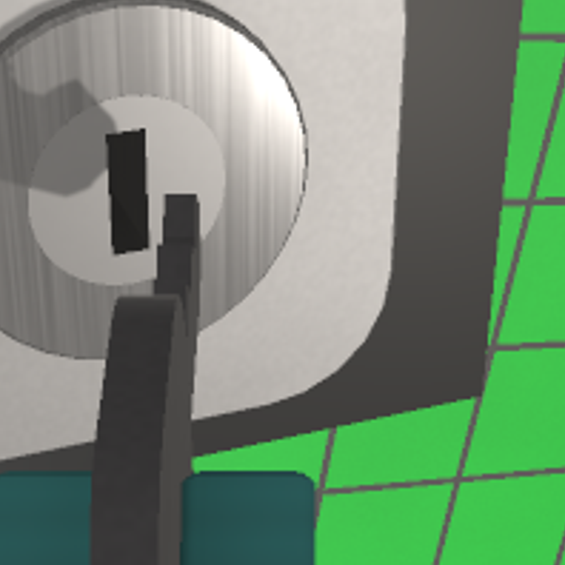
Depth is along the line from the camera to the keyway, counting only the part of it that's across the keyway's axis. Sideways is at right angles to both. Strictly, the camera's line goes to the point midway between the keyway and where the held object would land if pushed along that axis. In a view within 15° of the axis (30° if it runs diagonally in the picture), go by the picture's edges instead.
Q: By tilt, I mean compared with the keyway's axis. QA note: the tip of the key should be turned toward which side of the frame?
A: Left
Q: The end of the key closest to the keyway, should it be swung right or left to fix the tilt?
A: It should be swung left.
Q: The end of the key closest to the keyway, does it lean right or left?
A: It leans right.
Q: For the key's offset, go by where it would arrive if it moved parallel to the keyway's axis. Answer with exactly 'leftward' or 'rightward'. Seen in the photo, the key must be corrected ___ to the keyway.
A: leftward
